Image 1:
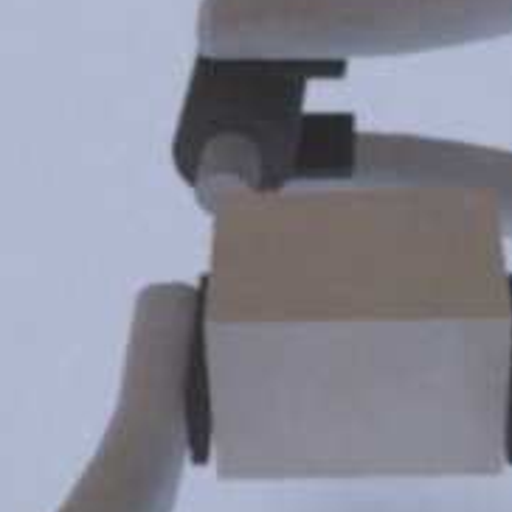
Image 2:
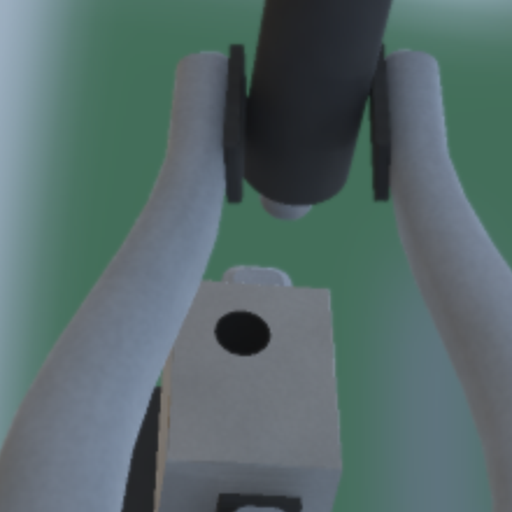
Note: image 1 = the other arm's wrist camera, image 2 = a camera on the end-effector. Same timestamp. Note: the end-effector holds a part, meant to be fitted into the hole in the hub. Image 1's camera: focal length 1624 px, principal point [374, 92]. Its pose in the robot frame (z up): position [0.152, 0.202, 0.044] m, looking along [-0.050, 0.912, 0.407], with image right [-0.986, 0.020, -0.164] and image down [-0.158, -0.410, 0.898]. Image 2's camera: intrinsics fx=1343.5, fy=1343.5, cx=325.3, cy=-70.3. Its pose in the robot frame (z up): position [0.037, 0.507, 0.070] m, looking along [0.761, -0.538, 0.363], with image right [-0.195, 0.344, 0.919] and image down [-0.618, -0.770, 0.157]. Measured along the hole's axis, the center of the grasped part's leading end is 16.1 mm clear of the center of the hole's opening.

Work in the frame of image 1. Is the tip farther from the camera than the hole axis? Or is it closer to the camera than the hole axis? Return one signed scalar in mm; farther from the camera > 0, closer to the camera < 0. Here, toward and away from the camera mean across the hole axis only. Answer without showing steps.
4.7
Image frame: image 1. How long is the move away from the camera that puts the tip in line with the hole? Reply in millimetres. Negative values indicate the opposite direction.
-4.7
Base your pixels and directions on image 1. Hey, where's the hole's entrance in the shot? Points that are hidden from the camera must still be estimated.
[304, 258]
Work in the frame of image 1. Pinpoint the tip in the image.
[223, 196]
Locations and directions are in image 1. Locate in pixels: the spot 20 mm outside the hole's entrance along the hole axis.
[306, 149]
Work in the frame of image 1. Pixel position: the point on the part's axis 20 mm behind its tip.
[244, 100]
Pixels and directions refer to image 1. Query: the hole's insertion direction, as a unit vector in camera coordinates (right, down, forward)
[0.02, 0.57, -0.82]
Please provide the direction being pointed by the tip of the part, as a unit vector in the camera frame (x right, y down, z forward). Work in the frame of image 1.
[-0.06, 0.58, -0.81]
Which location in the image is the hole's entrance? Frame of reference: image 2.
[242, 333]
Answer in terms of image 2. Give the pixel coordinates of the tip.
[285, 200]
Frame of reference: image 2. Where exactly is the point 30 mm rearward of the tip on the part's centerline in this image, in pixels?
[318, 44]
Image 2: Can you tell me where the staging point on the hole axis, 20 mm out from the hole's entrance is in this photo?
[261, 231]
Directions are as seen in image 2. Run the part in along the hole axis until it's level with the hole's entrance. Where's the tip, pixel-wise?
[269, 280]
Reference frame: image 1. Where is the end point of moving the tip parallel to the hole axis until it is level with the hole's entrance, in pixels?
[216, 286]
